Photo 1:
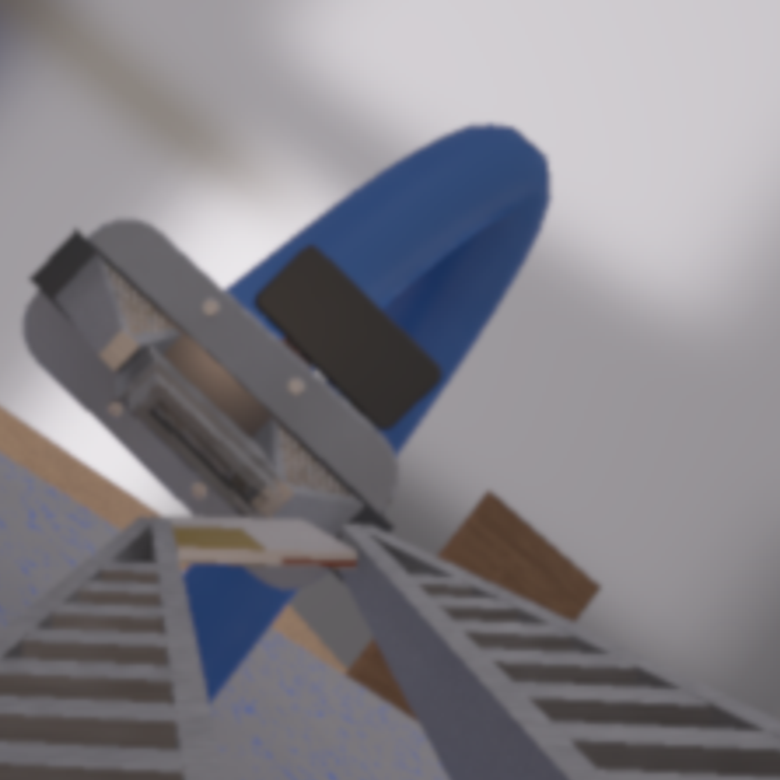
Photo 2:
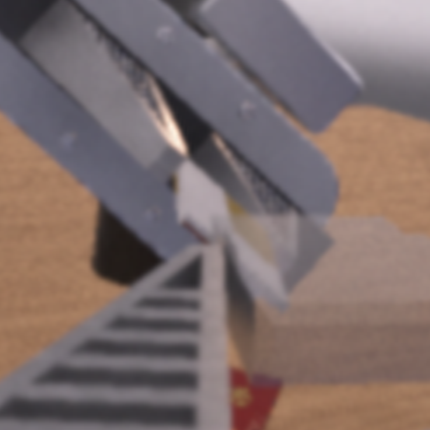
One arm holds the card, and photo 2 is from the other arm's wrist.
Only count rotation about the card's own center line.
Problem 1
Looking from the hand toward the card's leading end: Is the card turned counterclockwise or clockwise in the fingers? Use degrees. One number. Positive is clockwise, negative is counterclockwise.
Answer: -0.2
